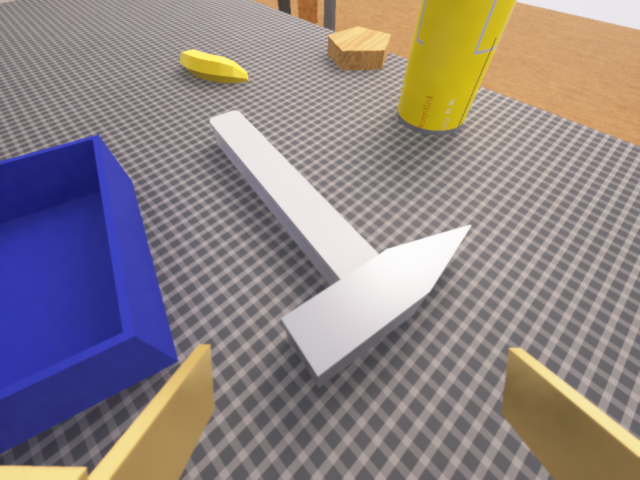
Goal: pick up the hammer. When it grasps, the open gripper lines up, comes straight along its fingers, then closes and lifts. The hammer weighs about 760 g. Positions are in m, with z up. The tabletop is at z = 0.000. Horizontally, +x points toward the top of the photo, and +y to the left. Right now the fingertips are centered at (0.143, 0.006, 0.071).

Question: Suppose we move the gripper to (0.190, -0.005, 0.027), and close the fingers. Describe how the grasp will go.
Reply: It slips out of the fingers as they lift.

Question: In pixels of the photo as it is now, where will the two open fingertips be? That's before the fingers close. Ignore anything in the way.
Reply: (281, 293) and (446, 295)

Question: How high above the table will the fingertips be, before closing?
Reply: 0.027 m
